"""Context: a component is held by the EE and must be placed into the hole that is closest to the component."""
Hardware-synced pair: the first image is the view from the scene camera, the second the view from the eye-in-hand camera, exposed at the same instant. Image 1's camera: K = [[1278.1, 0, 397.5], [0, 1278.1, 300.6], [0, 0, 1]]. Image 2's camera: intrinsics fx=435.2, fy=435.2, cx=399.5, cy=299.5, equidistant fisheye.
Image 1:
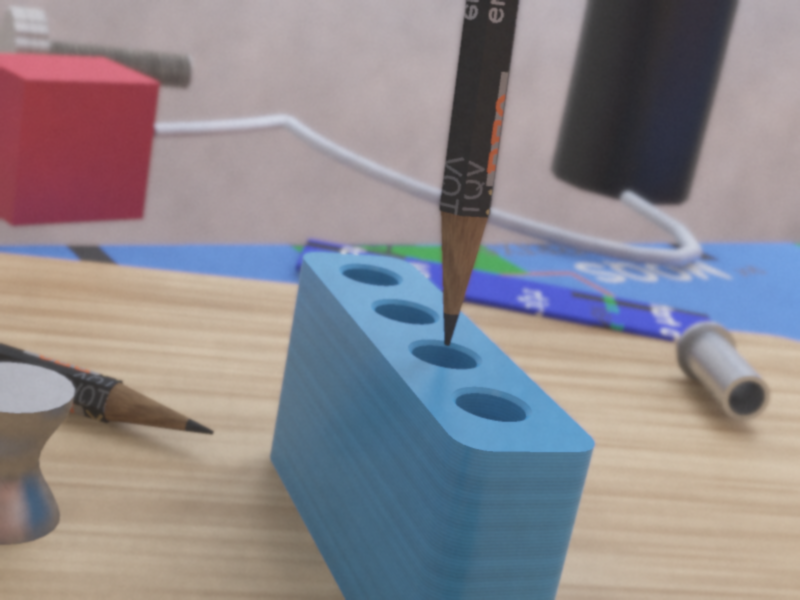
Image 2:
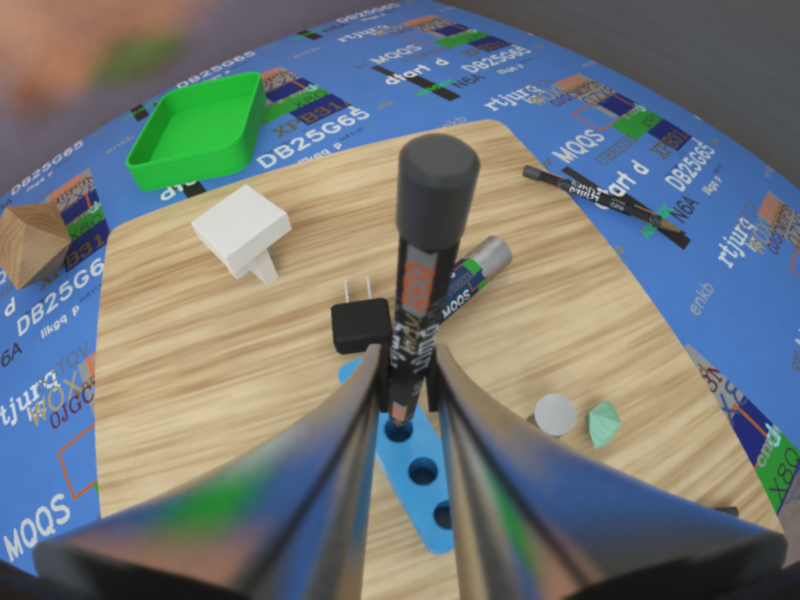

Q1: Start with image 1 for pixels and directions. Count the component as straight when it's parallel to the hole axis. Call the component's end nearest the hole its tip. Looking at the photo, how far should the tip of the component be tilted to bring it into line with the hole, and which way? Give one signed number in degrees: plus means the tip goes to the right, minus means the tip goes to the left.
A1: -4°
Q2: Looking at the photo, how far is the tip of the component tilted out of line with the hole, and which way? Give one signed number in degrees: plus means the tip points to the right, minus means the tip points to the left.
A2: 4°
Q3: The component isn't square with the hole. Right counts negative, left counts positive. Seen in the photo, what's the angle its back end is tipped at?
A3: 4°
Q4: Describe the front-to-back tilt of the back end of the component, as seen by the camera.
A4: Leaning away from the camera
